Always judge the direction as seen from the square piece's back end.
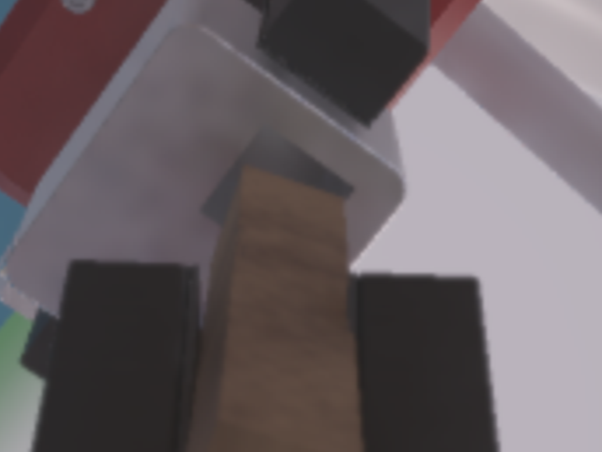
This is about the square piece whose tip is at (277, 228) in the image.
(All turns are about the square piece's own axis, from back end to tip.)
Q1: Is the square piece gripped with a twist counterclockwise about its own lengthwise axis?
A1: no
